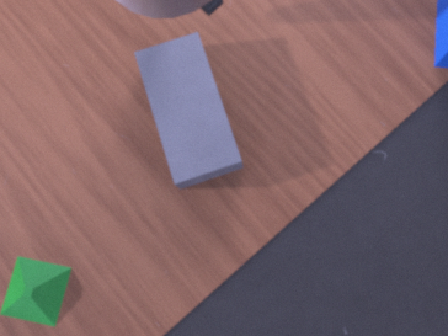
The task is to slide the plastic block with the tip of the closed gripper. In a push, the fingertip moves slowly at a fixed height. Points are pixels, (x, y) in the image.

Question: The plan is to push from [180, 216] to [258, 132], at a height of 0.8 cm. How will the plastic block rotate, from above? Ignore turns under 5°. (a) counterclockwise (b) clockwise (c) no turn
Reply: a
